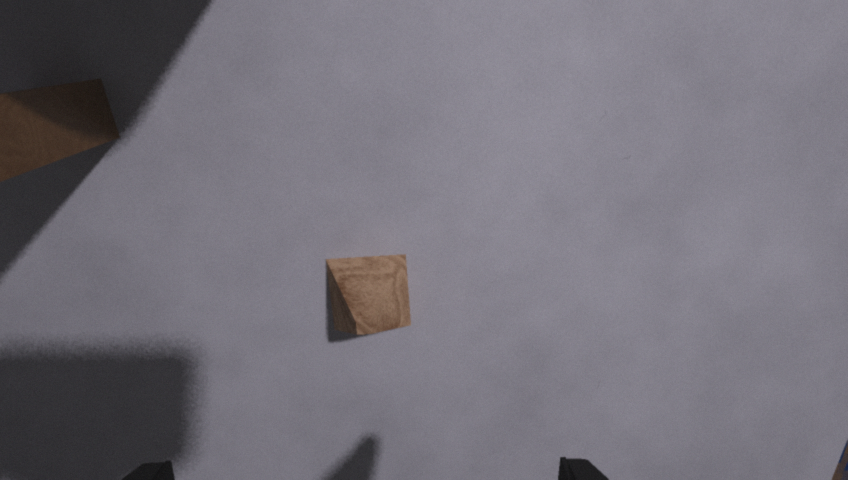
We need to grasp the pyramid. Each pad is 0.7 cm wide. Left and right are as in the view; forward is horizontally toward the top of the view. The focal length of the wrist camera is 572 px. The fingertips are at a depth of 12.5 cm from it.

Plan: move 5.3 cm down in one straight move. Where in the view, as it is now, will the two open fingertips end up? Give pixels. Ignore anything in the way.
(241, 346) and (517, 344)

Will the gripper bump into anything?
No.

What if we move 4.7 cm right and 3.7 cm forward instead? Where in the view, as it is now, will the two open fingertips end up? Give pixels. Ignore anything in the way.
(389, 320) and (810, 318)

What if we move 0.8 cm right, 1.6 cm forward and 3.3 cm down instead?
(245, 333) and (564, 331)

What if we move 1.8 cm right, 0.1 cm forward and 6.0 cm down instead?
(304, 330) and (569, 328)
